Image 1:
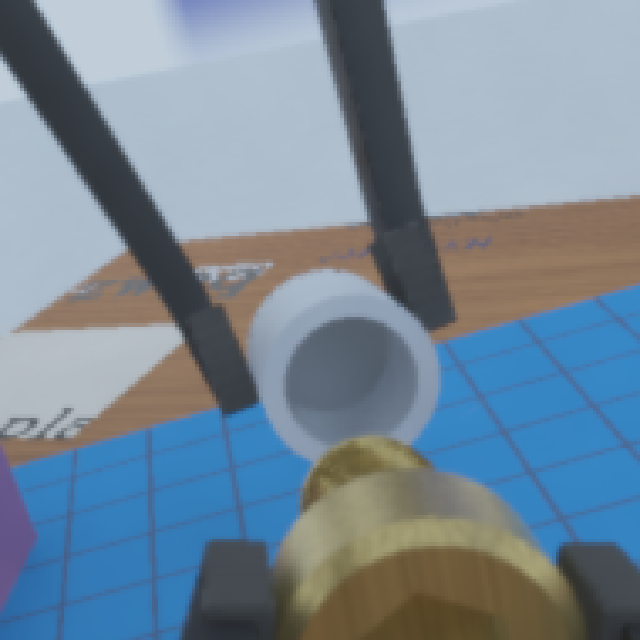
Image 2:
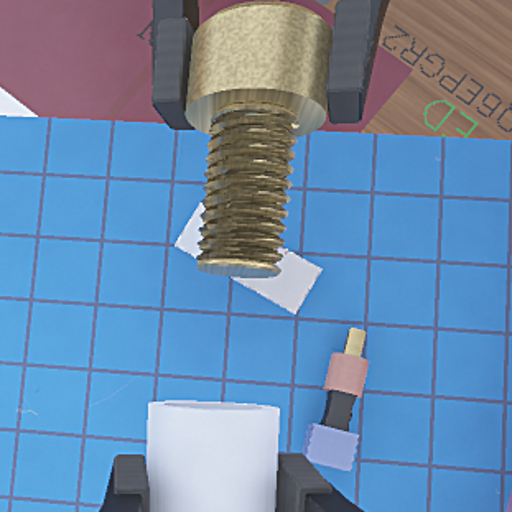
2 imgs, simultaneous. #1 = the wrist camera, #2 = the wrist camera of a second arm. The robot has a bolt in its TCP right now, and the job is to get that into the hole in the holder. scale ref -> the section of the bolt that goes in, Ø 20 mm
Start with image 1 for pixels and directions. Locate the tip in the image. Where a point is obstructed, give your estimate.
[369, 501]
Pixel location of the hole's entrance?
[351, 383]
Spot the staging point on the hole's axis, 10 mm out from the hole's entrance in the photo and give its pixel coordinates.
[362, 398]
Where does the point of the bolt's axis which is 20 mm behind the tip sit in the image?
[389, 554]
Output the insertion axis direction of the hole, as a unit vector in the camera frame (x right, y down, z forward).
[-0.07, -0.27, 0.96]
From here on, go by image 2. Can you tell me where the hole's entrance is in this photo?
[212, 405]
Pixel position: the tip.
[237, 272]
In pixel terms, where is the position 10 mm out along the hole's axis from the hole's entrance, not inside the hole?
[214, 359]
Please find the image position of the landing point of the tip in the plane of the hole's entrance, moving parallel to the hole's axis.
[232, 403]
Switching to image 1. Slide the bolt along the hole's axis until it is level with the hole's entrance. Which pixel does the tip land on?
[334, 441]
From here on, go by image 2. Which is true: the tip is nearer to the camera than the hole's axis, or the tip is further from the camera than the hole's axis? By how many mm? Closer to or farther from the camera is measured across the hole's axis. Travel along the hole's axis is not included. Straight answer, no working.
9 mm further
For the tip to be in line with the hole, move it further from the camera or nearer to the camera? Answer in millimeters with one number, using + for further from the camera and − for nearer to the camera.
-9
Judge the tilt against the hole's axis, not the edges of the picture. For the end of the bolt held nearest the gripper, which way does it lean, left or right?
right
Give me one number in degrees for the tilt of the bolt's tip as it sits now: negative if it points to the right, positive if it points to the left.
+4°
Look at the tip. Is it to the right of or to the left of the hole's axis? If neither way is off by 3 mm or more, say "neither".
right
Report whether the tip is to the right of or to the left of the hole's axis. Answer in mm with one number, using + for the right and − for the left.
+4
